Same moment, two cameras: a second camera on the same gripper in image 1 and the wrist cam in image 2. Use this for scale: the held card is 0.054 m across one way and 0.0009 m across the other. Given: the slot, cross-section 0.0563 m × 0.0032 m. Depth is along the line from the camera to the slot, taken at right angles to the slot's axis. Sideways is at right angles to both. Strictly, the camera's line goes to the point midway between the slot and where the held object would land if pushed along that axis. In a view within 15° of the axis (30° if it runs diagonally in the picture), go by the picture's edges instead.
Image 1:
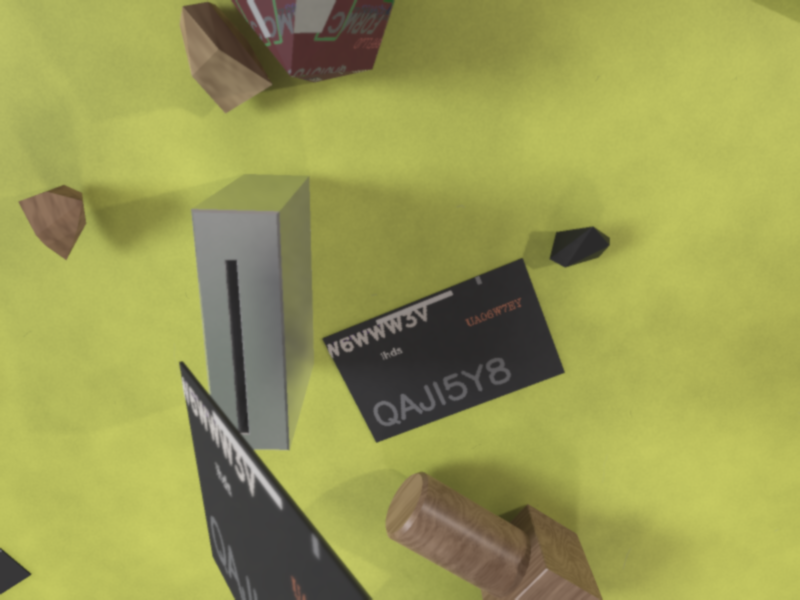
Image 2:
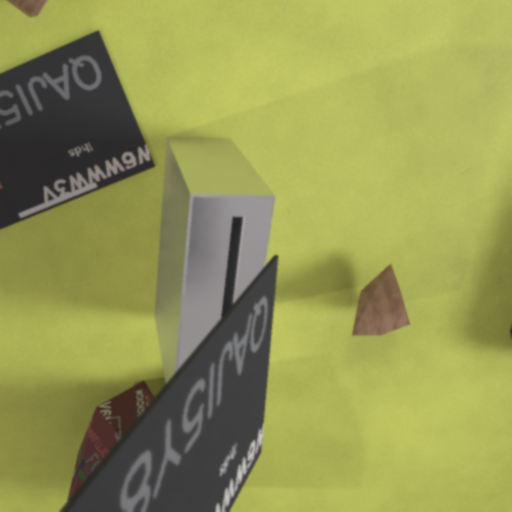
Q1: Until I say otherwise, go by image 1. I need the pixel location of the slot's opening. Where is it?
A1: (237, 351)
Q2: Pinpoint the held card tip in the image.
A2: (198, 464)
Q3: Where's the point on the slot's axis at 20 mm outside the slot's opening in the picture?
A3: (219, 384)
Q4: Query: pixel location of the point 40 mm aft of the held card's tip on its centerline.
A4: (262, 569)
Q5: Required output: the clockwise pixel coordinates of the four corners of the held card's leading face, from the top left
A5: (179, 367), (183, 366), (214, 550), (211, 551)
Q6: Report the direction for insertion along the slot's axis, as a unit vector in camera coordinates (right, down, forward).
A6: [-0.01, -0.36, 0.93]
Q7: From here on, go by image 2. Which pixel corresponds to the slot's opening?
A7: (227, 304)
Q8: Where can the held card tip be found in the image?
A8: (267, 360)
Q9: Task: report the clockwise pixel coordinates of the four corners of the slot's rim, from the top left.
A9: (232, 216), (243, 217), (223, 382), (213, 382)
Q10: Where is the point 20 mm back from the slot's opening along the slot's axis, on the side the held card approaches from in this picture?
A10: (242, 342)
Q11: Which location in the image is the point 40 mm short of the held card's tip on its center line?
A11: (192, 476)
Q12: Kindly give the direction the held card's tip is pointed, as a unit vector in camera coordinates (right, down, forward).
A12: [0.54, -0.33, 0.77]
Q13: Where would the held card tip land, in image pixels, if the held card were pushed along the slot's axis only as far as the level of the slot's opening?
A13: (230, 275)
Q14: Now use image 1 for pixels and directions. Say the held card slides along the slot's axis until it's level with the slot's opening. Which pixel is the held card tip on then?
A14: (240, 380)
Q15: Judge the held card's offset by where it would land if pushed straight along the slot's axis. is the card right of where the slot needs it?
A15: yes
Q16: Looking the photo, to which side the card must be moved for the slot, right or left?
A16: Left
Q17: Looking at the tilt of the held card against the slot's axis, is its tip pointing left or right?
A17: left
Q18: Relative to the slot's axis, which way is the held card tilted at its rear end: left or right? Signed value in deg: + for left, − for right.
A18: -28
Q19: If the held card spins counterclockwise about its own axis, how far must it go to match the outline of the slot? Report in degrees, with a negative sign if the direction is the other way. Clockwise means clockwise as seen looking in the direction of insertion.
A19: -3
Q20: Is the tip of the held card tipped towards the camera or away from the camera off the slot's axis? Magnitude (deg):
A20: away, 20°
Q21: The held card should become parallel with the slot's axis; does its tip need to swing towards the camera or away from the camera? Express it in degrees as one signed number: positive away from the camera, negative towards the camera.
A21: -20
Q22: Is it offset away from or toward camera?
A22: Away
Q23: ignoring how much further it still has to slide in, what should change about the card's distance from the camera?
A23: make it closer
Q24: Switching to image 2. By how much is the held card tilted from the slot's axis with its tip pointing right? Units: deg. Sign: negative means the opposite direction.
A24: 31
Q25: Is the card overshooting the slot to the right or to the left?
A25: right
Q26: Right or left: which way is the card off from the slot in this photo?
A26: It's off to the right.
